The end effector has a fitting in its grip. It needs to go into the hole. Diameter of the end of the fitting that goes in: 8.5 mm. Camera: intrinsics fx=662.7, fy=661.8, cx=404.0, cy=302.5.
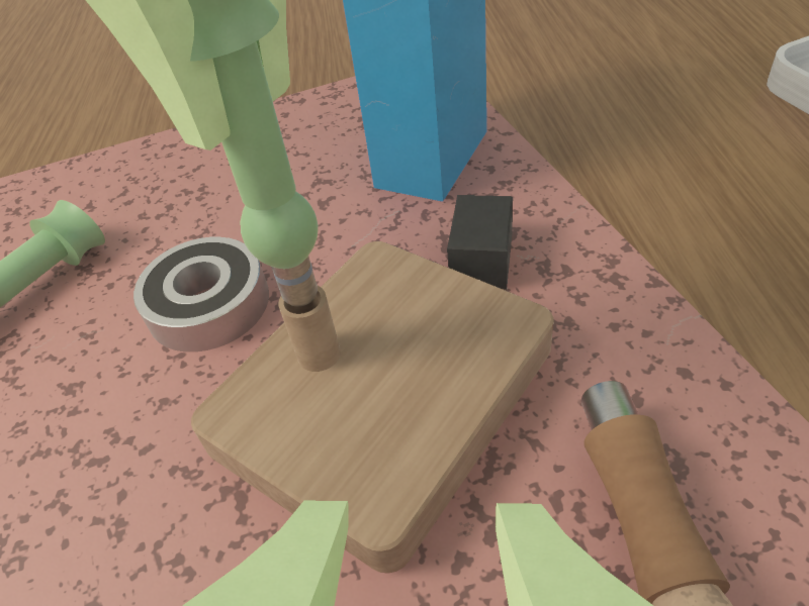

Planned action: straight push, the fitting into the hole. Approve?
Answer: Yes. It's lined up and straight, so slide it straight in.
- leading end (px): [300, 295]
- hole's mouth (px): [302, 300]
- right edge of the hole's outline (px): [320, 294]
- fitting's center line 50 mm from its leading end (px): [240, 101]
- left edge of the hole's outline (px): [284, 305]
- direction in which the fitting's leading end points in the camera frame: [0.10, 0.68, 0.73]
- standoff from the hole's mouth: 1 mm
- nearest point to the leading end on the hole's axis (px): [300, 295]
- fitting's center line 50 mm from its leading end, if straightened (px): [240, 101]
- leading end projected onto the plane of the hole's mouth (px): [302, 300]
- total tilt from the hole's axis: 0 degrees
